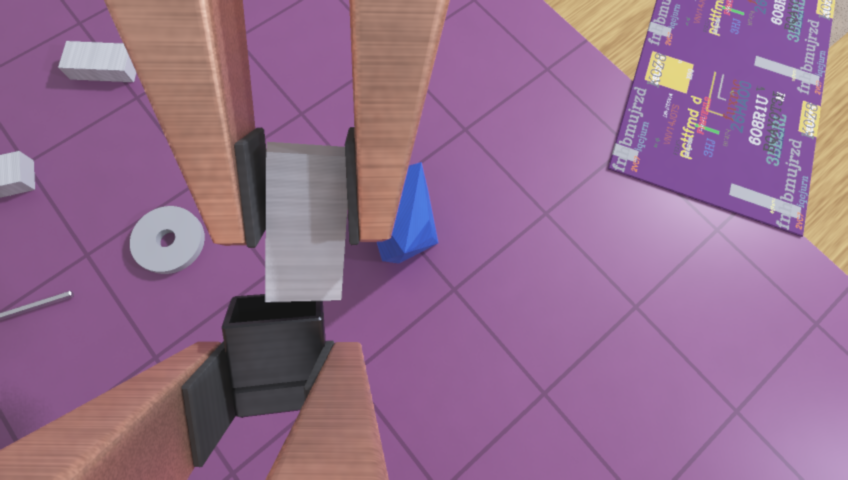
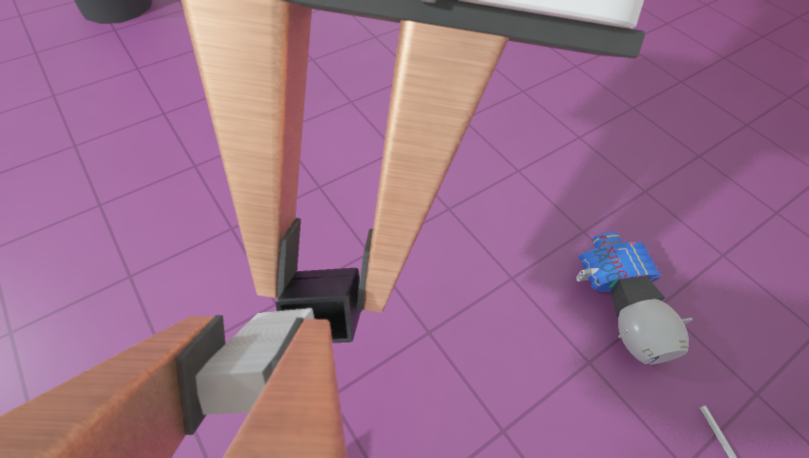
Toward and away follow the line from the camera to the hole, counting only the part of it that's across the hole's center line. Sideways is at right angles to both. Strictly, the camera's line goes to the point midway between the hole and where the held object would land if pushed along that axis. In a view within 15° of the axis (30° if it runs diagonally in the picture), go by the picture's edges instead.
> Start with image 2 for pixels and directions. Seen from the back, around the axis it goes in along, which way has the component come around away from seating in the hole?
Counterclockwise
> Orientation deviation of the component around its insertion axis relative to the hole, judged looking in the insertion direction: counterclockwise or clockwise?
counterclockwise
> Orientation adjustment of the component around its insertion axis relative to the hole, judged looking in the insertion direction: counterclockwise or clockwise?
clockwise
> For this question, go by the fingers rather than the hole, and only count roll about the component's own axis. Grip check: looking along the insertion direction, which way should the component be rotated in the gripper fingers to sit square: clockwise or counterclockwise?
Clockwise
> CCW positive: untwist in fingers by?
-9.7°
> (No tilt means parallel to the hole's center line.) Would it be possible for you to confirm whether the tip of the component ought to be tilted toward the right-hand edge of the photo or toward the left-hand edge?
It ought to be tilted toward the left-hand edge.
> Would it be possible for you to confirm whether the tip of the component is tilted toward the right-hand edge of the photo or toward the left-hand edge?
It is tilted toward the right-hand edge.
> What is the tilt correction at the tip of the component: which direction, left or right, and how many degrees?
Left, 5.8°
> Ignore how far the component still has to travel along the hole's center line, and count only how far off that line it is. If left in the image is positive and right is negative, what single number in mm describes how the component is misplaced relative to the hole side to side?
+5.7 mm
